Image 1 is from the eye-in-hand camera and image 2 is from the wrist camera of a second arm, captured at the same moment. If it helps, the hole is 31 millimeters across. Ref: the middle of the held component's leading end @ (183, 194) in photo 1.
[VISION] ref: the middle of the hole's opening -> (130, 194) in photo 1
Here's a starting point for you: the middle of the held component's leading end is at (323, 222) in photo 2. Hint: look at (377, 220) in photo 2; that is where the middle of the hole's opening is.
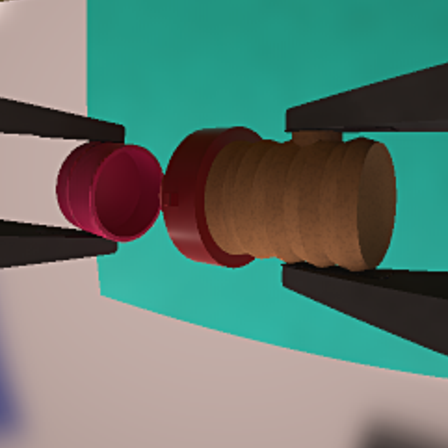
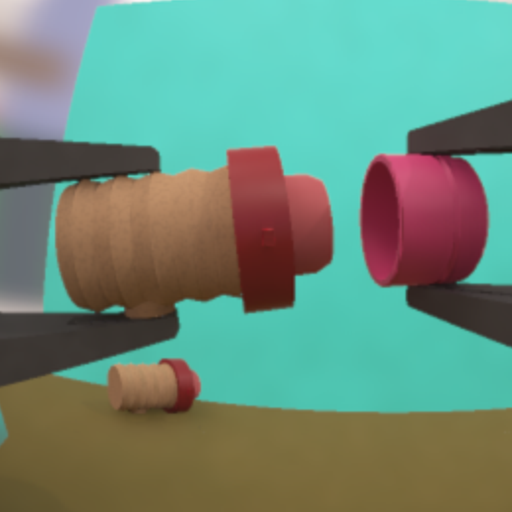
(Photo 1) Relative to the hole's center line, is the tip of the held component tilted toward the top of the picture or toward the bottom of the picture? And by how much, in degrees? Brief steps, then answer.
Tip at (183, 194)
50 mm back along its center line: (309, 201)
If it were straight, that would be at (308, 217)
The difference has a component of 15.7 px toward the top of the picture
At about 3.42 px/mm, that's 15.7 / 3.42 = 4.6 mm
Its tail end leans asin(4.6 / 50) = 5° that way, so its tip points toward the bottom of the picture
So: 5° down
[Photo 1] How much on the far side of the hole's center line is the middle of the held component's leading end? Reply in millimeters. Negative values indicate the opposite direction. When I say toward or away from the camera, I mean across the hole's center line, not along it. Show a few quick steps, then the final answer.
Photo 1: tip at (183, 194), hole at (130, 194)
Photo 2: tip at (323, 222), hole at (377, 220)
Let g be the gap along the axis, d the offset away from photo 1's camera, and s the offset downward in photo 1
s ≈ -3.9 mm
In photo 1 it looks 18.6 mm out along the axis: 0.65 g + 0.76 d + 0.01 s = 18.6
In photo 2 it looks 15.5 mm out along the axis: 0.95 g + 0.31 d - 0.08 s = 15.5
Solving: g = 11.1 mm, d = 15.1 mm
So: +15.1
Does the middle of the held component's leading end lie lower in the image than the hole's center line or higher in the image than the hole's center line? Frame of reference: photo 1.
higher
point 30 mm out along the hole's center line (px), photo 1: (193, 207)
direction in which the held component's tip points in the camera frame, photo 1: [-0.80, -0.02, 0.60]
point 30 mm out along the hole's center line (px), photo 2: (261, 222)
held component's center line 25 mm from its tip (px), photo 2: (236, 231)
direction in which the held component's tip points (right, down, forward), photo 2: [0.96, -0.09, 0.28]
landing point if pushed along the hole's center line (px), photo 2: (361, 221)
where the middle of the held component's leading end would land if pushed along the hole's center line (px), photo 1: (162, 189)
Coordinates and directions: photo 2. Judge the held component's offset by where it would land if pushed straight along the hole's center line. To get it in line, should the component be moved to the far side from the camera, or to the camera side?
To the camera side, 15.6 mm.
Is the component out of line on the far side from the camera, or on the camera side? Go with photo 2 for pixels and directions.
On the far side from the camera, 15.6 mm.
